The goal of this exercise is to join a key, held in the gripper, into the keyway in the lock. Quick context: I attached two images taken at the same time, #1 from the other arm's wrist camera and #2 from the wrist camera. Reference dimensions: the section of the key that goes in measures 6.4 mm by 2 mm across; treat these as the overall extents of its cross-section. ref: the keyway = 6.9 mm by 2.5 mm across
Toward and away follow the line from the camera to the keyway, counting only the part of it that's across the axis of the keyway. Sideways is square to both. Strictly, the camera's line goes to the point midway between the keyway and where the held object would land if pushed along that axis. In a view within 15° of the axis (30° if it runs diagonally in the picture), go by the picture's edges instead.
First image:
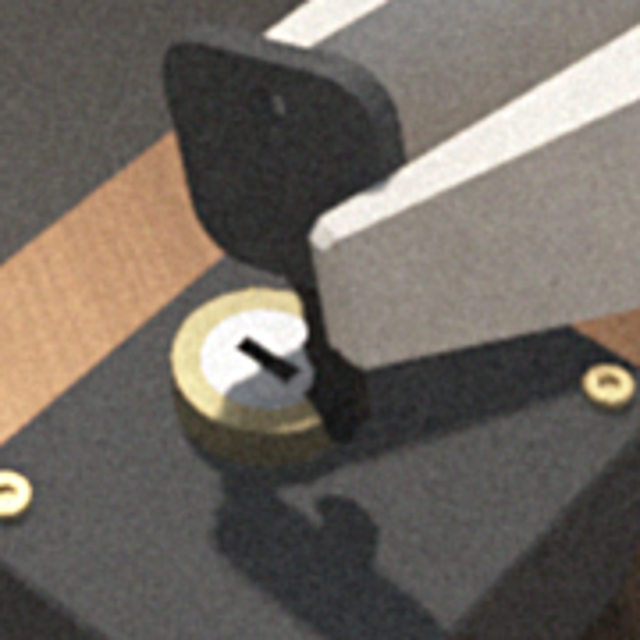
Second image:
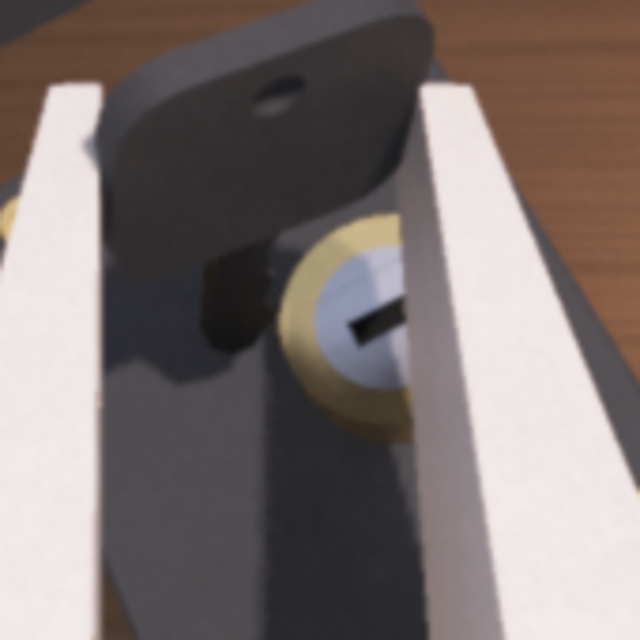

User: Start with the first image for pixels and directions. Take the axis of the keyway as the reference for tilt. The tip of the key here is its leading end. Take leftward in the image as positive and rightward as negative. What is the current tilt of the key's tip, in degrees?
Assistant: -13.6°
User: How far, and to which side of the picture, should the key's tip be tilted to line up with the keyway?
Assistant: 13.6° to the left
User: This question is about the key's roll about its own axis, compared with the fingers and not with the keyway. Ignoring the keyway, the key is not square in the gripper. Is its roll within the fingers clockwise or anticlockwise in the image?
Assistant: Anticlockwise
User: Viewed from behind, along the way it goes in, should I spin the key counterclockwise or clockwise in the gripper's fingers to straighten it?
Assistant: clockwise
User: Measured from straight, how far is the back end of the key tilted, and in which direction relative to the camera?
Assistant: 10.0°, away from the camera
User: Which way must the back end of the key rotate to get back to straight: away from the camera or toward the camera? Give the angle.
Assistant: Toward the camera, 10.0°
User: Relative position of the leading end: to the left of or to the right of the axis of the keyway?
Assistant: Right
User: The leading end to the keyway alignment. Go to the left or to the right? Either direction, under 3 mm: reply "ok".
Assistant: Left
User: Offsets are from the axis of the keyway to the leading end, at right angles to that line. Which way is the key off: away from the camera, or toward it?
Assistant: toward
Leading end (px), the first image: (342, 435)
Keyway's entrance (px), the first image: (266, 359)
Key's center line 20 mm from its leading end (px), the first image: (309, 263)
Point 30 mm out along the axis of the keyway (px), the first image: (286, 133)
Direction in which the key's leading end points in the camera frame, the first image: [0.20, 0.77, 0.61]
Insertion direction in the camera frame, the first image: [-0.01, 0.64, 0.77]
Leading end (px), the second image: (238, 341)
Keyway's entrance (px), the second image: (389, 316)
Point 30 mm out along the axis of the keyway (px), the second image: (324, 157)
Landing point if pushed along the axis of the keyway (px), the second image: (242, 346)
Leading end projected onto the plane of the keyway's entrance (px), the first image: (341, 445)
